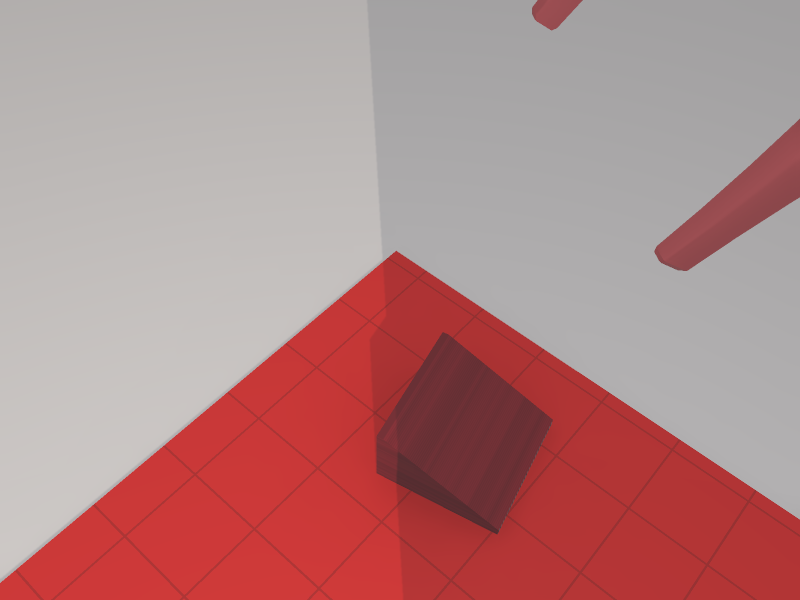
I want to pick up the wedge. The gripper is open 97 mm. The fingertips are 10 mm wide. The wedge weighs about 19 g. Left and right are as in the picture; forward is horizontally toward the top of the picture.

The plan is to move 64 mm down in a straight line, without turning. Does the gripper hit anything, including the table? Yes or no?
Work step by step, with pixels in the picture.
Path of the gripper's tip: [596, 125] to [556, 274]
Height above the table: 74 mm to 10 mm
Nothing is in the way.
Answer: No
